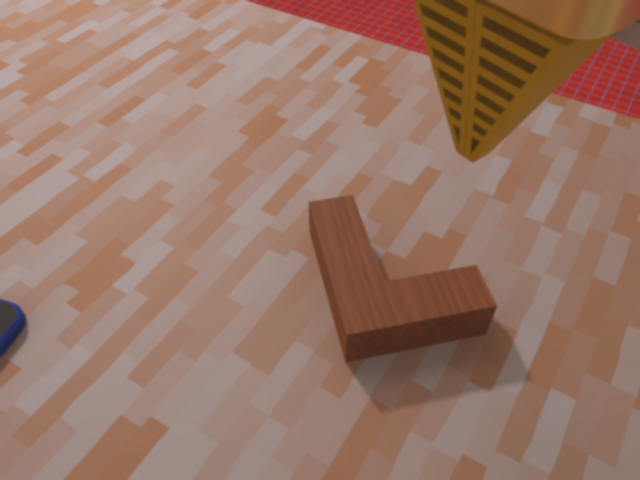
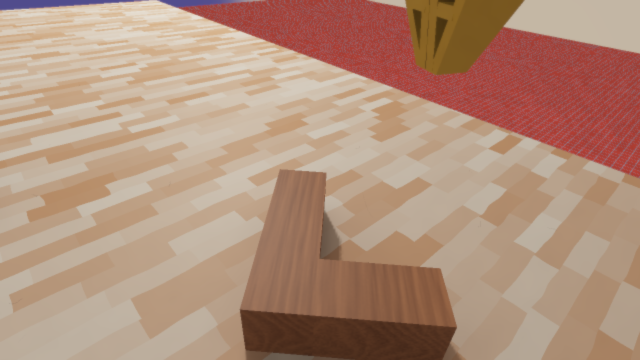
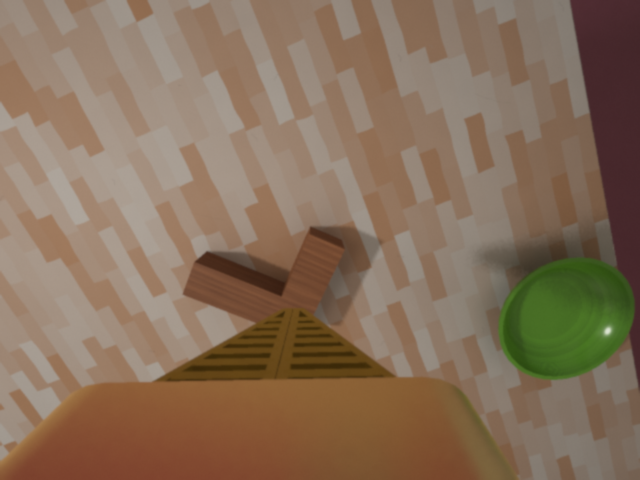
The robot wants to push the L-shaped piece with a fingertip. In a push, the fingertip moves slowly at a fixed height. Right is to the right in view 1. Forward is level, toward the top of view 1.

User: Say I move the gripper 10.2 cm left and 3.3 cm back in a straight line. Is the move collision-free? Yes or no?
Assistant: Yes
